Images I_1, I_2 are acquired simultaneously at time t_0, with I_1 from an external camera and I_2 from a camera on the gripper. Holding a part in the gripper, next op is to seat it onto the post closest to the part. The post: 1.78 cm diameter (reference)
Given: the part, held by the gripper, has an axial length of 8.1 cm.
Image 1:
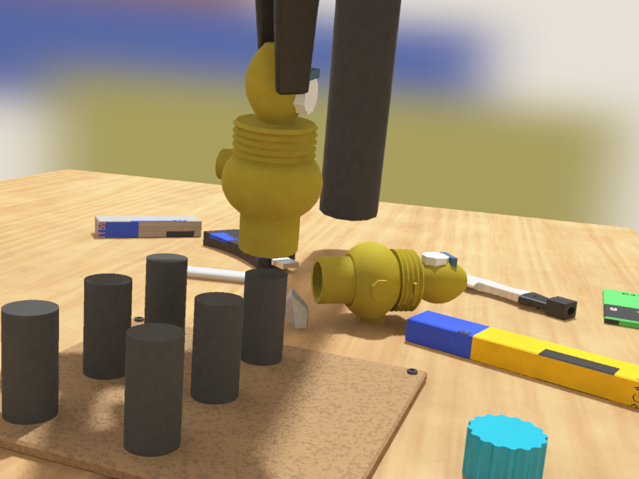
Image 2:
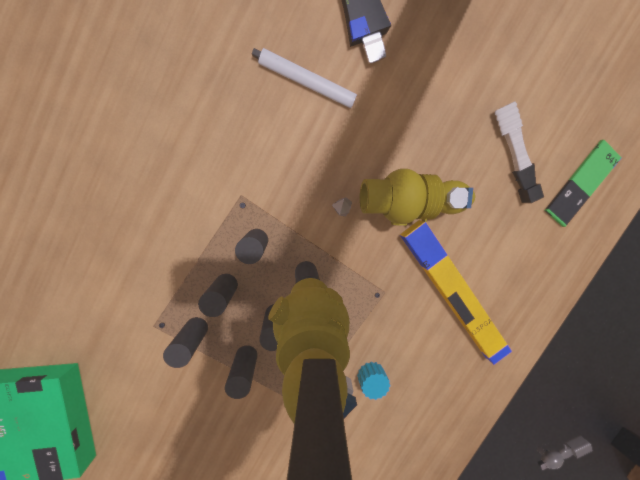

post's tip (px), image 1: [266, 273]
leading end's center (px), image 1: [268, 247]
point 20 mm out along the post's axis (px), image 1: [269, 226]
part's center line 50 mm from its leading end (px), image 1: [275, 127]
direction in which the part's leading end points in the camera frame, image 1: [-0.08, 0.93, 0.35]
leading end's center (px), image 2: [310, 295]
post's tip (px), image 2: [308, 288]
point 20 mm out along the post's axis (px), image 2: [310, 301]
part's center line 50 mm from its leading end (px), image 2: [313, 354]
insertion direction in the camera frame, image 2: [-0.10, -0.17, 0.98]
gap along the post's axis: 11.2 mm
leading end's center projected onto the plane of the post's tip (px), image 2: [309, 288]
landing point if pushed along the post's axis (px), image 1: [266, 273]

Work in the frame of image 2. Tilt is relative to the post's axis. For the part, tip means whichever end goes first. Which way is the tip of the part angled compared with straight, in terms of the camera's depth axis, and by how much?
Toward the camera, 8°

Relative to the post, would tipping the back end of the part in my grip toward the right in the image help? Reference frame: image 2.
Yes

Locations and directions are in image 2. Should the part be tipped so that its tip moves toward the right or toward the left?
Its tip should move toward the left.
